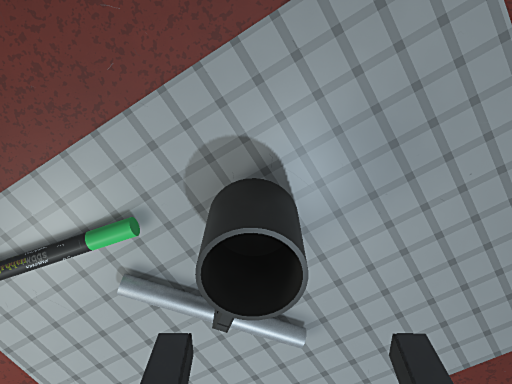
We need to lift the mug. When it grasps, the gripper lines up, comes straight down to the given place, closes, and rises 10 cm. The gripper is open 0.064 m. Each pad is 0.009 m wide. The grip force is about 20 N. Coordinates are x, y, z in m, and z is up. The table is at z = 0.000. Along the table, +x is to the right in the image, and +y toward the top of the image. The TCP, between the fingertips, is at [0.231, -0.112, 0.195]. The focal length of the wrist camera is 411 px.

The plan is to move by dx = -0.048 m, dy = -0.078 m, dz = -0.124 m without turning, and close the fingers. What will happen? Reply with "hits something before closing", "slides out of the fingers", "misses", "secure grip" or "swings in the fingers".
secure grip

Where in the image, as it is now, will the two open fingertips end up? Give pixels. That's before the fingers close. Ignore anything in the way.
[156, 290] and [250, 290]

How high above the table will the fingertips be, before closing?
0.072 m
